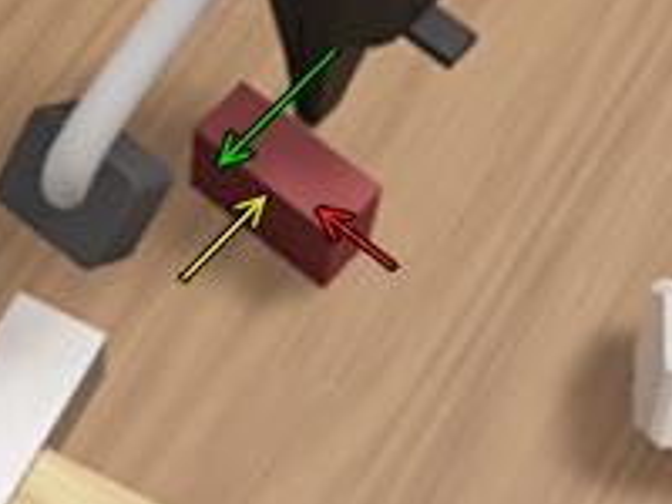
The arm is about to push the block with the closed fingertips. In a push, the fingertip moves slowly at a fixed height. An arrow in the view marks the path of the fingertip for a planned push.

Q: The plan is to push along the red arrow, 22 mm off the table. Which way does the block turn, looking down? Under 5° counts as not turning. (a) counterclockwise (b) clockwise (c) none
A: c
